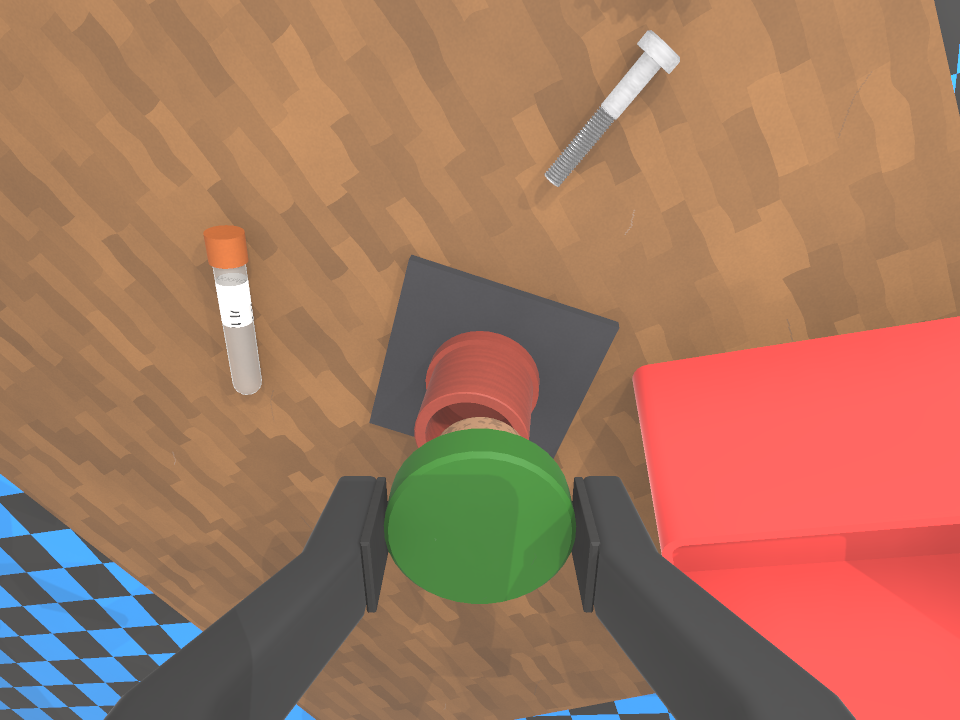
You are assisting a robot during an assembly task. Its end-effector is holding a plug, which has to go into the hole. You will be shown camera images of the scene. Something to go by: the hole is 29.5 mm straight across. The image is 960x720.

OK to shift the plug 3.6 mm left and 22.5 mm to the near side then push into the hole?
No. That move goes the wrong way. Tilt the plug's tail end 6 degrees left and 10 degrees to the far side, pivoting on its leading end. Shift the plug 3.6 mm left and 22.5 mm to the far side. Then guide it straight in.
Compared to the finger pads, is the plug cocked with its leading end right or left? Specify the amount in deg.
0 degrees
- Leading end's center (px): (479, 458)
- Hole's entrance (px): (470, 439)
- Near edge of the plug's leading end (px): (487, 417)
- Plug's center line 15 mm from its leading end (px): (479, 496)
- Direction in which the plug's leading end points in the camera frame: [0.00, -0.41, 0.91]
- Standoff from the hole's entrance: 32.0 mm
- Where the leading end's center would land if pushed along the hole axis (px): (493, 385)
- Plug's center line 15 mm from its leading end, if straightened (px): (471, 503)
